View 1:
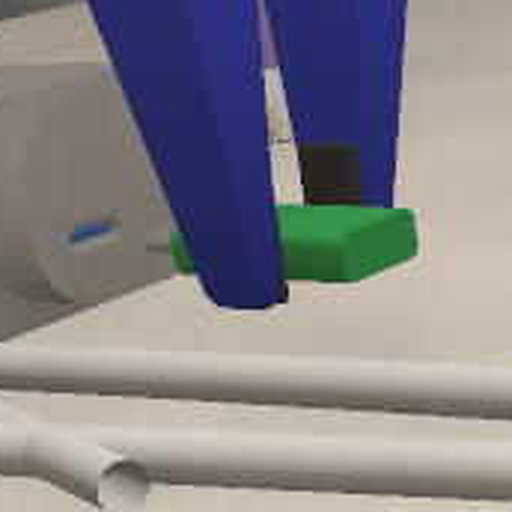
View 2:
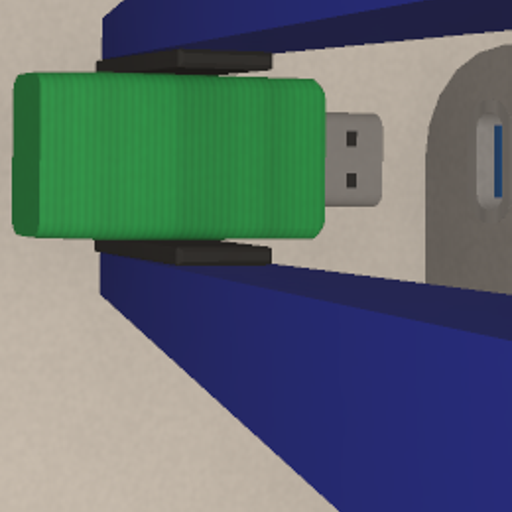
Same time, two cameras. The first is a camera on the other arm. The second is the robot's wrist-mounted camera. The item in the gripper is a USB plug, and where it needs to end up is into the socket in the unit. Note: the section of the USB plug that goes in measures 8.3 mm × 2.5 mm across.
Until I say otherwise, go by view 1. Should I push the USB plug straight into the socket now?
Yes. It's lined up and straight, so push it straight in.
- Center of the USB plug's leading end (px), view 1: (166, 236)
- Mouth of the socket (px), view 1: (95, 235)
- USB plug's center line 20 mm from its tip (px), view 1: (291, 241)
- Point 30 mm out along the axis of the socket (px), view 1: (277, 242)
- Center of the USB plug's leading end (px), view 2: (375, 159)
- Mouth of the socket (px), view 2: (489, 161)
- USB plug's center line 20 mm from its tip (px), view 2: (171, 156)
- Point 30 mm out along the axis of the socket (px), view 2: (194, 157)
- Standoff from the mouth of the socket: 12.3 mm
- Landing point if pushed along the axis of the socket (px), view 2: (491, 161)
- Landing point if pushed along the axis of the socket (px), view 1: (95, 233)
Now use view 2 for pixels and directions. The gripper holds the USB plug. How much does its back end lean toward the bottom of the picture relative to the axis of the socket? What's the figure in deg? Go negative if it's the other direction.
0
